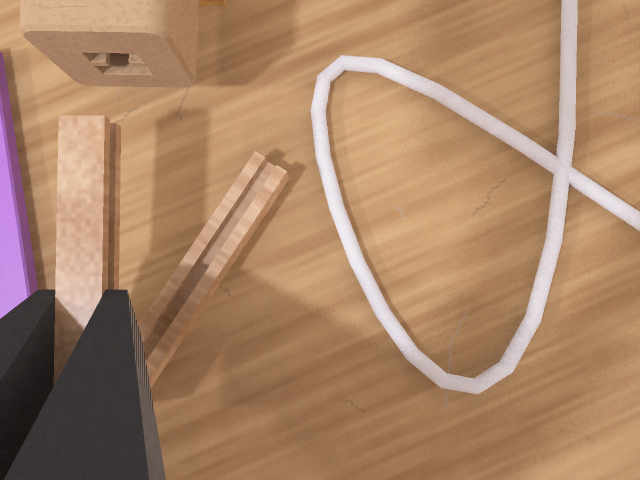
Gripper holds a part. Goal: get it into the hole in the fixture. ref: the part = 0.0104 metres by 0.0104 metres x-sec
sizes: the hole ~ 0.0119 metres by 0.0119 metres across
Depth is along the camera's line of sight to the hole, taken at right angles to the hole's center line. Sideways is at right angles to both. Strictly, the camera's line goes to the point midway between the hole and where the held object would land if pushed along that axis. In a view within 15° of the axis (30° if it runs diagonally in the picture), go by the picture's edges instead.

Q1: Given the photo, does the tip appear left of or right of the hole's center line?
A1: Left
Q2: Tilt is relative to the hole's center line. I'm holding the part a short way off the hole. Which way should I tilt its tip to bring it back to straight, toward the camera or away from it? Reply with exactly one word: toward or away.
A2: away
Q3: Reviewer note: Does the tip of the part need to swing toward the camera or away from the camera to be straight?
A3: The tip needs to swing 3° away from the camera.
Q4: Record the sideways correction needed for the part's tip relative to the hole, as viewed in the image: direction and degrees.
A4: Right, 2°
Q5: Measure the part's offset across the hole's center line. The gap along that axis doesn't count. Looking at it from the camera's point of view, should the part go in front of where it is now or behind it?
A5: front
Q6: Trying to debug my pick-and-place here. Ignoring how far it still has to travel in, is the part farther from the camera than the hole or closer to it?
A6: Farther
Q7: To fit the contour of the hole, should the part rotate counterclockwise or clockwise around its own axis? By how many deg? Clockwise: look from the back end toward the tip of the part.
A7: 0°
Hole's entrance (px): (119, 64)
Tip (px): (91, 121)
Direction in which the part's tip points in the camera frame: [0.00, -1.00, 0.04]
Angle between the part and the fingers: 48°
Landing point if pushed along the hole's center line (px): (93, 70)
